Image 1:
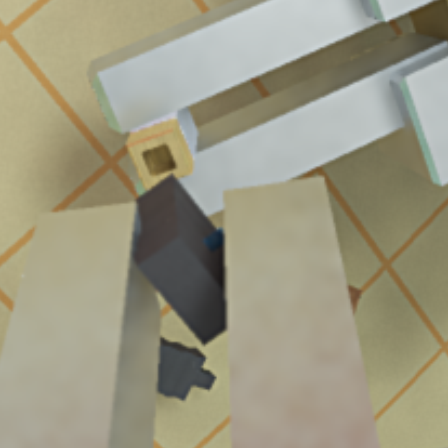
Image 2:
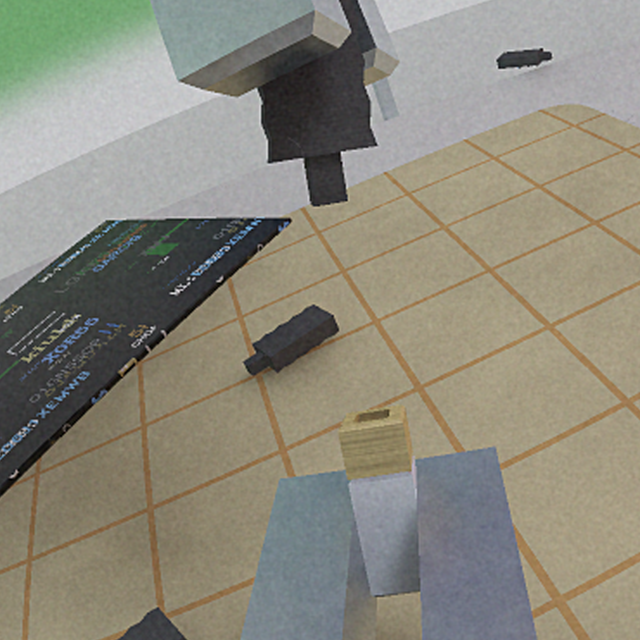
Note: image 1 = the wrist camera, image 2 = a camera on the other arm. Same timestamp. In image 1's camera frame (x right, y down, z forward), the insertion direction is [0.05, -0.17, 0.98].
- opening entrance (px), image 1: (159, 160)
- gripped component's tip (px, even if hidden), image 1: (181, 210)
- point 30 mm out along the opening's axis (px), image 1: (141, 233)
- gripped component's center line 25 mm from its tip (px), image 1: (190, 281)
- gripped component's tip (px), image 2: (329, 203)
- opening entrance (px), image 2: (372, 416)
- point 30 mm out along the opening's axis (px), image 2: (329, 181)
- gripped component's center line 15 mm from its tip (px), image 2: (309, 76)
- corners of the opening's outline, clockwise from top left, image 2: (356, 414), (390, 408), (388, 417), (352, 423)
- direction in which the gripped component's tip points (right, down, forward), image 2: [0.15, 0.96, 0.22]
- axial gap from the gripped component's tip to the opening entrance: 27.1 mm
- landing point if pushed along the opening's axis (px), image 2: (370, 427)
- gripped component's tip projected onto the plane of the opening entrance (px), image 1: (190, 147)
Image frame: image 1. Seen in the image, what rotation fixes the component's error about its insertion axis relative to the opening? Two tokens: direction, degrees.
clockwise 16
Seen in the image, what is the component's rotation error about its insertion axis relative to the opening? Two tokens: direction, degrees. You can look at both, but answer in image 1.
anticlockwise 16
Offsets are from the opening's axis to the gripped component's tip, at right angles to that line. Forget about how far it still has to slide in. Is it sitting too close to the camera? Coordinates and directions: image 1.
Yes
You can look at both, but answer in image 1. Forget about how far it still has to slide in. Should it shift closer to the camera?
No
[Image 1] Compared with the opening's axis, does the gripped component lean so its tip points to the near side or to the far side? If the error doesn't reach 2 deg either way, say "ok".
far side
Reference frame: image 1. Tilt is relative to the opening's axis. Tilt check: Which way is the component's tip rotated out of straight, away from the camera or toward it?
The tip is rotated 5° away from the camera.
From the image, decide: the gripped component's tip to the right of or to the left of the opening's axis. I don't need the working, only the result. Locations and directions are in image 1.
right
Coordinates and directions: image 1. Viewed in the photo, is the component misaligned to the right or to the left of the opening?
Right
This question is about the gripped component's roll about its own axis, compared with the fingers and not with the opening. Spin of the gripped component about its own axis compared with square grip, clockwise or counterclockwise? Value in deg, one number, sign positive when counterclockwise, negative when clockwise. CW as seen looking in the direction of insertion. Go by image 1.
28
